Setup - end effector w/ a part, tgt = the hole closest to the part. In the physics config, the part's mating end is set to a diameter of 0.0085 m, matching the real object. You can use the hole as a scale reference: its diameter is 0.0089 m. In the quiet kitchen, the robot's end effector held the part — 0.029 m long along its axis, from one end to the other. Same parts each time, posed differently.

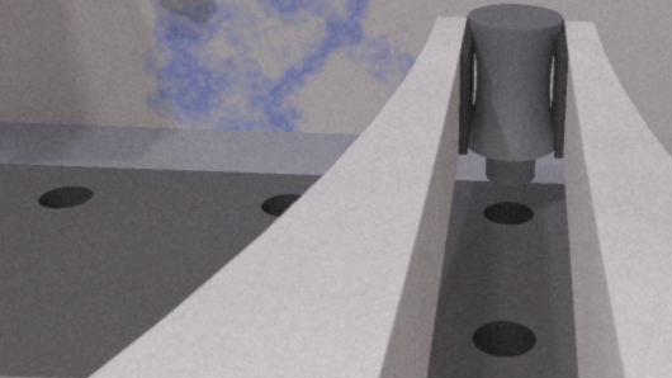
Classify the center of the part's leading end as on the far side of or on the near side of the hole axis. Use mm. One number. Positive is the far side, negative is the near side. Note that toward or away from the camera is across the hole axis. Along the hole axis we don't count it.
0.0

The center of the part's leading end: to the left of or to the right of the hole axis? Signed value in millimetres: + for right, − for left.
0.0

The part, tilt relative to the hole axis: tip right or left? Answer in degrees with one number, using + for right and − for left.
0
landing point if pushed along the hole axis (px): (508, 213)

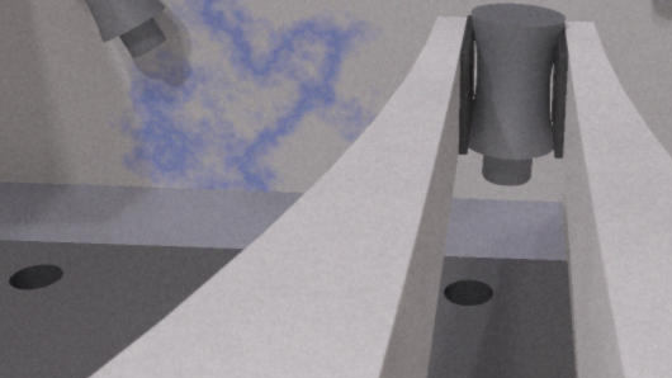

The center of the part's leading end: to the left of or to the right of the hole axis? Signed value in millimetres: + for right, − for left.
+6.0

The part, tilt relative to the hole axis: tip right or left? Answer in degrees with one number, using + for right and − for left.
-2
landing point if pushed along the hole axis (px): (502, 293)
